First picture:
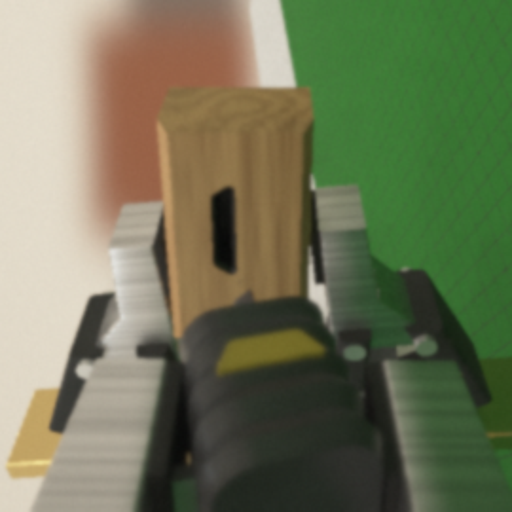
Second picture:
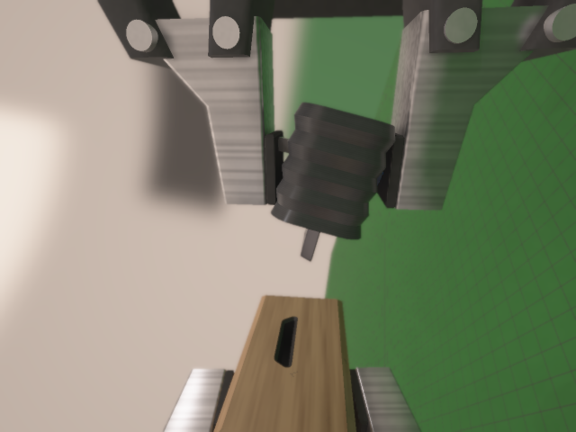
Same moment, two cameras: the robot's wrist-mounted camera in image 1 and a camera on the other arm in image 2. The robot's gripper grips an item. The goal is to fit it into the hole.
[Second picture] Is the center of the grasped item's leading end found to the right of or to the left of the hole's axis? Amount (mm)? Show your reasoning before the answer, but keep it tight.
Tip at (307, 246), hole at (286, 338)
Gap along the axis ≈ 26.7 mm
Pushed straight in, it lands at (305, 338)
Its miss has a component of 18.5 px to the right
Scale that way ≈ 3.73 px/mm
Offset = 18.5 / 3.73 = 5.0 mm
=> 5.0 mm right
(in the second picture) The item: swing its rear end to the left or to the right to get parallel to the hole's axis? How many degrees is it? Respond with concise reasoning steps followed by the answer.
Tip at (307, 246)
20 mm back along its center line: (331, 163)
If it were straight, that would be at (308, 161)
The difference has a component of 22.6 px to the right
At about 4.62 px/mm, that's 22.6 / 4.62 = 4.9 mm
Its rear end leans asin(4.9 / 20) = 14° that way, so its tip points to the left
=> 14° left
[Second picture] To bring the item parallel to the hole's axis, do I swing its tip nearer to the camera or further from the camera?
further
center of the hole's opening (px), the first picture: (223, 231)
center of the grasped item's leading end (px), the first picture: (243, 338)
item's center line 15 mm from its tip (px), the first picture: (266, 423)
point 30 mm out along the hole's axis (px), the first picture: (207, 359)
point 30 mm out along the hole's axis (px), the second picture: (286, 234)
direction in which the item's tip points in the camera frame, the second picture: [-0.25, 0.92, 0.31]
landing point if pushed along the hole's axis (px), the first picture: (250, 228)
